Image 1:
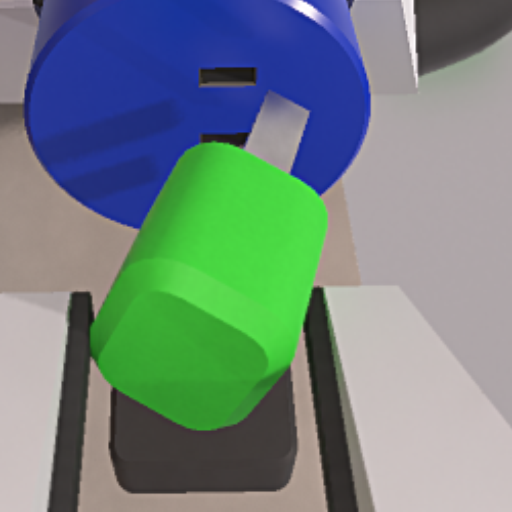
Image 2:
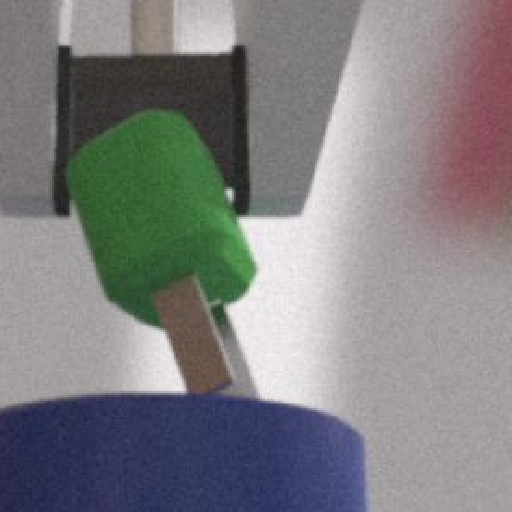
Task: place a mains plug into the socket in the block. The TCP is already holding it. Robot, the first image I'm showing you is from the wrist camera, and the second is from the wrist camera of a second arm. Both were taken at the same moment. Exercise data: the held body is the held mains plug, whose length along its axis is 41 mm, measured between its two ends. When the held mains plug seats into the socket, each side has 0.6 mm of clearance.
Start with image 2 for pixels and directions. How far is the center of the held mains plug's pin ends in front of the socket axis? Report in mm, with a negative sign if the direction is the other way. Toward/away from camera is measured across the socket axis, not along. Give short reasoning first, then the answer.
Image 2: tip at (228,402), socket at (189,448)
Image 1: tip at (268,133), socket at (227,110)
Let g be the gap along the axis, d the offset away from image 2's camera, and s the offset to the right in image 2
s ≈ 5.3 mm
In image 2 it looks 6.1 mm out along the axis: 0.98 g - 0.2 d + 0.01 s = 6.1
In image 1 it looks 3.6 mm out along the axis: 0.66 g - 0.74 d + 0.09 s = 3.6
Solving: g = 6.5 mm, d = 1.6 mm
So: -1.6
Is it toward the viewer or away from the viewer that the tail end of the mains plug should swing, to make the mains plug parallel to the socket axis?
toward
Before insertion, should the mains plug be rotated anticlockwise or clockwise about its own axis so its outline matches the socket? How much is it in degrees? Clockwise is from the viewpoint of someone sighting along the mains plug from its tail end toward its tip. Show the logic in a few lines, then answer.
Across its tip, its midline runs from (208,412) to (249,393)
Matched to the socket, that would run from (206,409) to (250,396)
So it's rolled about 23° clockwise
So: 23° anticlockwise
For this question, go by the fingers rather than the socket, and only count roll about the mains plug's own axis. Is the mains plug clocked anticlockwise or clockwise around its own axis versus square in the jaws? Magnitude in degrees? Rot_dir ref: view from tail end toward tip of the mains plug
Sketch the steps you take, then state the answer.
Across its tip, its midline runs from (208,412) to (249,393)
Square in the fingers, that would run from (206,409) to (250,396)
So it's rolled about 24° clockwise
So: 24° clockwise
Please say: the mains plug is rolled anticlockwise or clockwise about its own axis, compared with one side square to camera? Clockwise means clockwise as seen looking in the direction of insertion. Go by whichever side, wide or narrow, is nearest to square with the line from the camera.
clockwise
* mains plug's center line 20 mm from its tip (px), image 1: (230,229)
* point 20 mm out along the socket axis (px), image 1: (234,212)
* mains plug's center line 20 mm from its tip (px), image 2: (181,277)
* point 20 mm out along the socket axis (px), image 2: (188,305)
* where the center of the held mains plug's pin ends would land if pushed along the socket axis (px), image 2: (229,450)
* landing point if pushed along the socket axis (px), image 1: (264,102)
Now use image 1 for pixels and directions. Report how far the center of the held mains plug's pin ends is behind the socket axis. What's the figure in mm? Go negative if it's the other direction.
-0.9
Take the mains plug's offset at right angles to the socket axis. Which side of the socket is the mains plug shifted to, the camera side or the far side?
The camera side, 0.9 mm.
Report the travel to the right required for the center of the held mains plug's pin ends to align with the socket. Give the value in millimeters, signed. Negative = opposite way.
-5.5
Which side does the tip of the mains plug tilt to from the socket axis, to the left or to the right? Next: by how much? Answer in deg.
17° right
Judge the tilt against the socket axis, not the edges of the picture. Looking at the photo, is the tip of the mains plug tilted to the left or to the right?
To the right.
